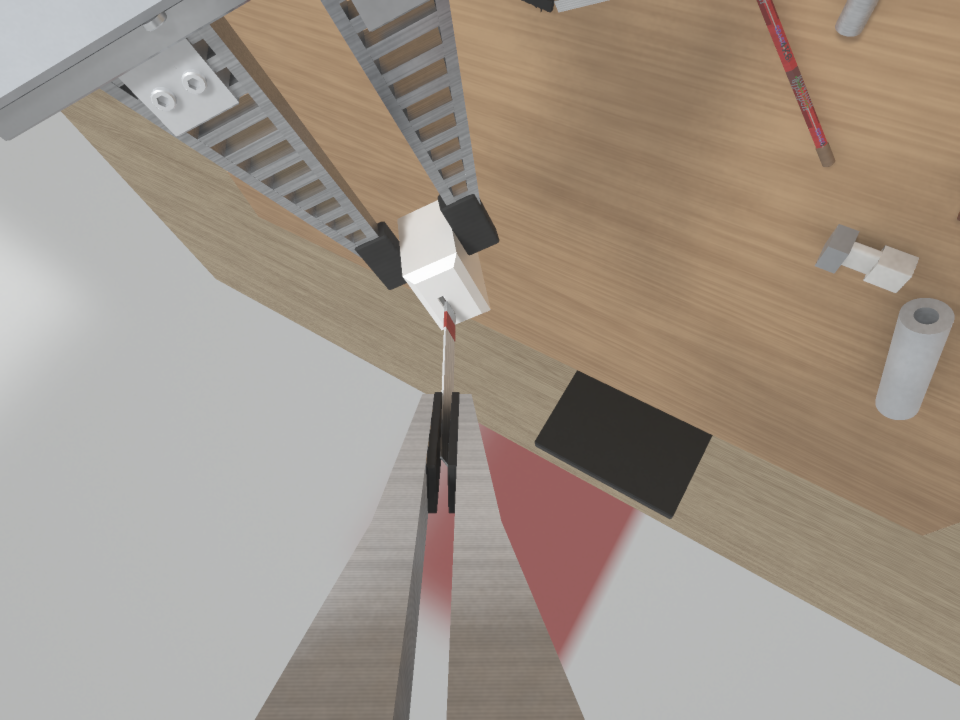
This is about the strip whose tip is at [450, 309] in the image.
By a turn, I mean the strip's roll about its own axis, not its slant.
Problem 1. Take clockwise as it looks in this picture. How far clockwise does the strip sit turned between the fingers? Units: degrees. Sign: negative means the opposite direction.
-19
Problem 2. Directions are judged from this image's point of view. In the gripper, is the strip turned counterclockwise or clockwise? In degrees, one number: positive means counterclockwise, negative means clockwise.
19
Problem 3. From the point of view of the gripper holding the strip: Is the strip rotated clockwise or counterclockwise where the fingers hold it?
Counterclockwise
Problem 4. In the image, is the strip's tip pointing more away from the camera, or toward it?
Away
